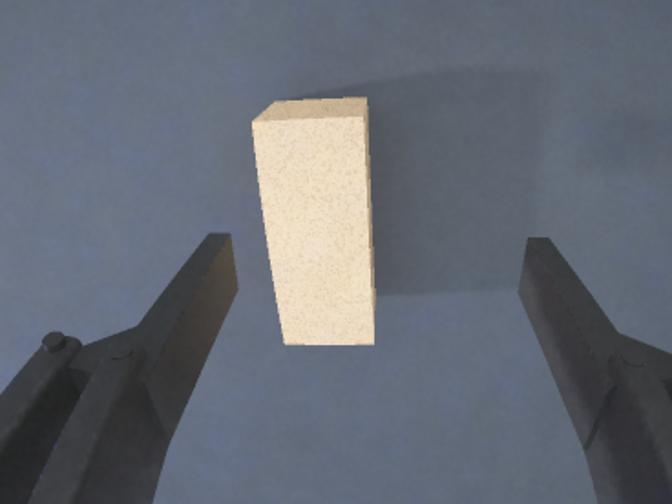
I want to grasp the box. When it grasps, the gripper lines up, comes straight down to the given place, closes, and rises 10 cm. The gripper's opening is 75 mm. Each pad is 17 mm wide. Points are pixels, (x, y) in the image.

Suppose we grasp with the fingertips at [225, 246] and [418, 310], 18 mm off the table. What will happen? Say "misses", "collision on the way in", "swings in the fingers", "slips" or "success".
success
